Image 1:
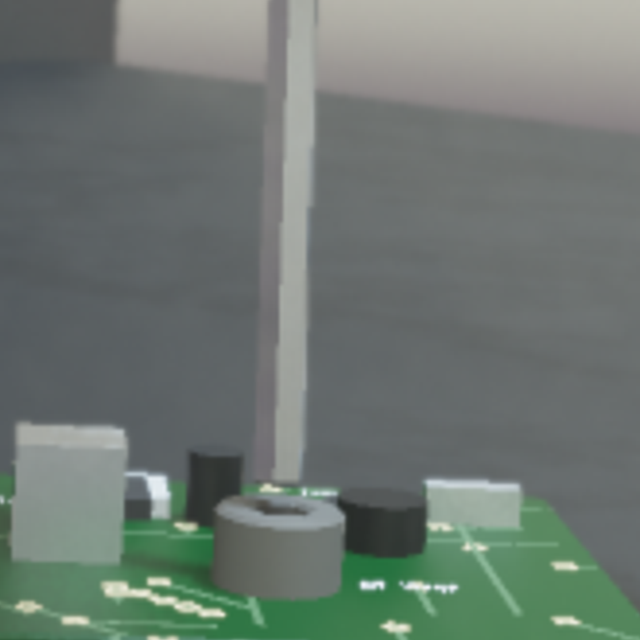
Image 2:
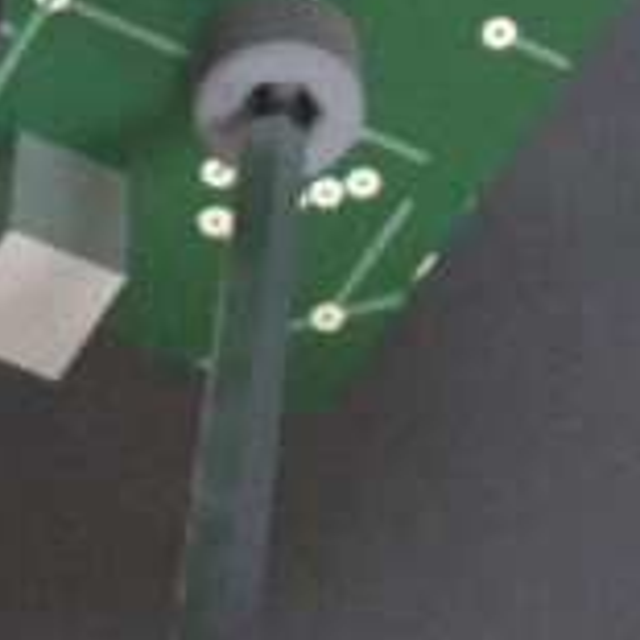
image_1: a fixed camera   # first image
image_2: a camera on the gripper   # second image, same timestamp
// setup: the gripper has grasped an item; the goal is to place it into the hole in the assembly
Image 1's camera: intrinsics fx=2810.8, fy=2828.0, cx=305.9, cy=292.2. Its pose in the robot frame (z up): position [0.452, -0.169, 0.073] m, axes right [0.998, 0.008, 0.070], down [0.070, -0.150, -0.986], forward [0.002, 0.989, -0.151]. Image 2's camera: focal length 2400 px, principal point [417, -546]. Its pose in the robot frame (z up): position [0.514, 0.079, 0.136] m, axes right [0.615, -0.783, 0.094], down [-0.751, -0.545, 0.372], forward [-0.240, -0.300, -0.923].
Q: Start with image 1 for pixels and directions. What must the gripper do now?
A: Swing the item's tail end 2° to the right and 6° toward the viewer, pivoting on its tip. Roll it 15° clockwise, as seen from its tail end. Then push it straight in.
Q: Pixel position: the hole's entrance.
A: [280, 507]
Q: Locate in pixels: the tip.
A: [278, 483]
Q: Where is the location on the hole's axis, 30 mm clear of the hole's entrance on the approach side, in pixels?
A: [310, 84]
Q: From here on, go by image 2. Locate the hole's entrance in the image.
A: [279, 117]
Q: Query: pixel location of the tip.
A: [274, 139]
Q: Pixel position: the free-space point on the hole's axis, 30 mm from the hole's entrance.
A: [308, 557]
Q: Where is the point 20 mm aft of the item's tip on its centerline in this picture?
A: [242, 404]
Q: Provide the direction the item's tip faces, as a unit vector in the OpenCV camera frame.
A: [0.02, -0.34, 0.94]
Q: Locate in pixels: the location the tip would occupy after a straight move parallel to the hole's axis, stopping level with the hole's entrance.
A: [273, 119]
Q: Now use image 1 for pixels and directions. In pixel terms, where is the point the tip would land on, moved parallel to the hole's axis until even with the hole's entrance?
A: [276, 506]
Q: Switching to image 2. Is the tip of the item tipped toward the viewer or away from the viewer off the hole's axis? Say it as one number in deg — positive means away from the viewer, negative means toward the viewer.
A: 2
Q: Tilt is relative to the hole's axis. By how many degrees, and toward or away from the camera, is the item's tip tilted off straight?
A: 2 degrees, away from the camera.
